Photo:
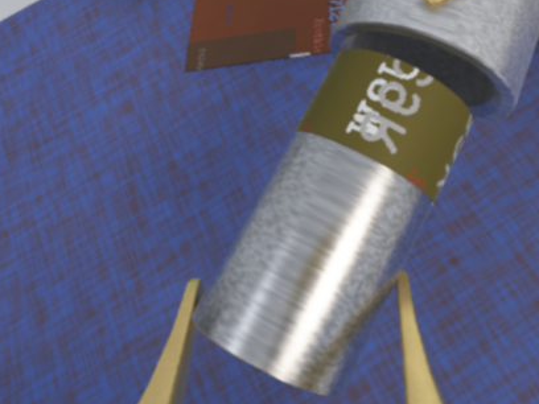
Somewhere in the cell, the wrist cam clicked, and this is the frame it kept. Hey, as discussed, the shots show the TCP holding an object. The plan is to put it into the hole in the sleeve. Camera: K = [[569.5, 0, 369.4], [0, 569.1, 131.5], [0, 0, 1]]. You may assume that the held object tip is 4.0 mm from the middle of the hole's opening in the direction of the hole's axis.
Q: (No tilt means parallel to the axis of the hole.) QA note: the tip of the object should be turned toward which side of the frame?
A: Left
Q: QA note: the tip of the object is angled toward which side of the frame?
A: Right
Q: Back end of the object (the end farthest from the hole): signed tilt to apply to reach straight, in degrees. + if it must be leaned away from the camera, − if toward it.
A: -2°
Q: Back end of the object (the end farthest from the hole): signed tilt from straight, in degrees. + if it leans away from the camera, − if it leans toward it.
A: 2°
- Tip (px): (403, 90)
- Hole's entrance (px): (418, 79)
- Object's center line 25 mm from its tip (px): (351, 191)
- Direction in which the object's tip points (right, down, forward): [0.45, -0.86, 0.23]
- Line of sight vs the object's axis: 71°
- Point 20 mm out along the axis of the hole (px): (387, 160)
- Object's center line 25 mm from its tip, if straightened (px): (362, 195)
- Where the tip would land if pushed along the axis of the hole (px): (409, 74)
